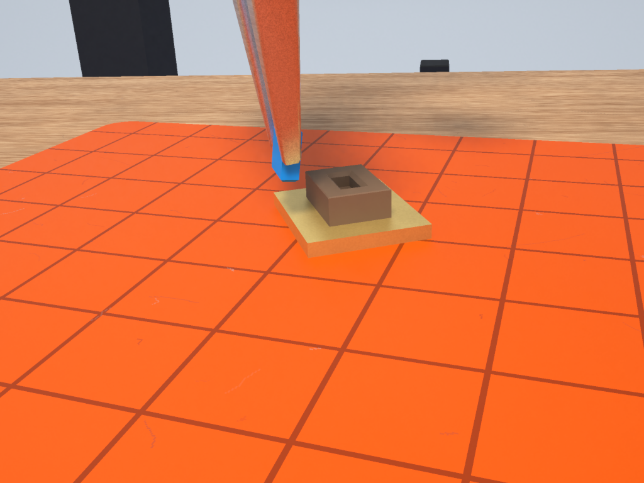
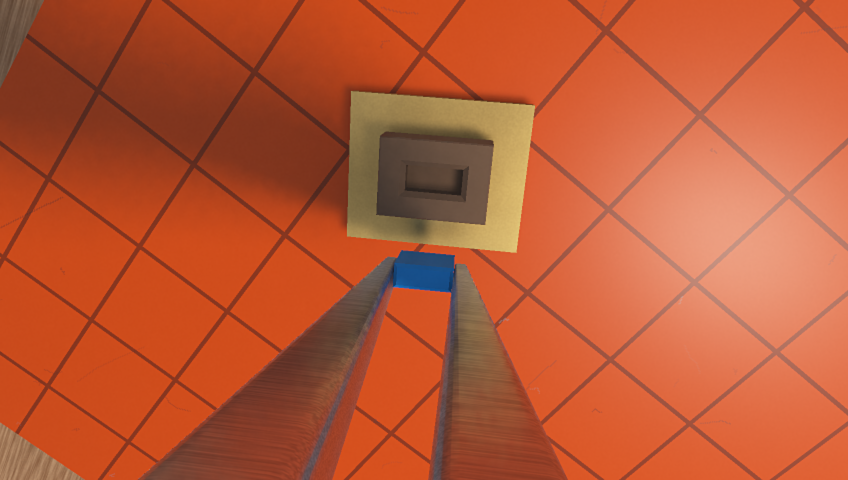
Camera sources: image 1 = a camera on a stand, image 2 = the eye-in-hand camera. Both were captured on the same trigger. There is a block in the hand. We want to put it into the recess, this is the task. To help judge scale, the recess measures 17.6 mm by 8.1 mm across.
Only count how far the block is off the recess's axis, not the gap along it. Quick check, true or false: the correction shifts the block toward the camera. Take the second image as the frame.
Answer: True
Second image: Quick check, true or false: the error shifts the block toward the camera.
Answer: False
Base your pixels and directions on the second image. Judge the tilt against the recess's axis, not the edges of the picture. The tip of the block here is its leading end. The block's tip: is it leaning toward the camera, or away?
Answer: away
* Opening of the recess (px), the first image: [346, 179]
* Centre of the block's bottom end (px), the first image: [284, 175]
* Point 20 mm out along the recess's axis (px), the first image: [344, 130]
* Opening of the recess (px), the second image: [433, 181]
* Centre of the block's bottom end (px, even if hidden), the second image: [427, 262]
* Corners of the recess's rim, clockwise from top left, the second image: [405, 165], [463, 170], [460, 196], [403, 191]
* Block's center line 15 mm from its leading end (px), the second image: [424, 274]
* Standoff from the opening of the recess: 5.0 mm
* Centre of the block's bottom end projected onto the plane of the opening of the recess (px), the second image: [428, 257]
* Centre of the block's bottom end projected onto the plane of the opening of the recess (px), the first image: [285, 187]
